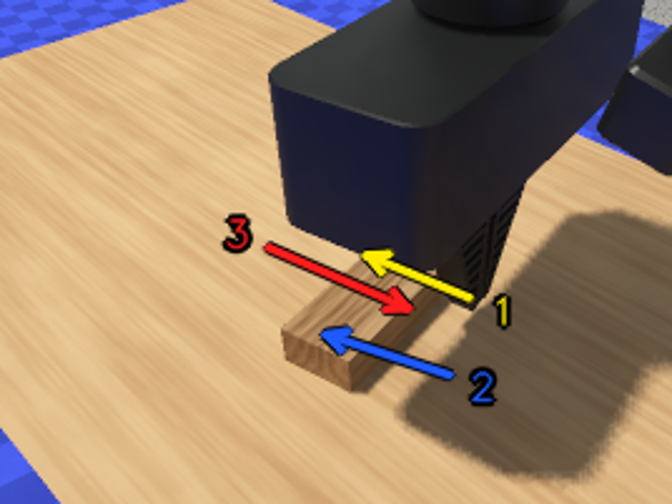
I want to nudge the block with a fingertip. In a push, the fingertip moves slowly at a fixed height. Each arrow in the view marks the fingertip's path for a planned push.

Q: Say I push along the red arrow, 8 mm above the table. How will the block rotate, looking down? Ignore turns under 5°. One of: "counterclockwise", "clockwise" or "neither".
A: clockwise
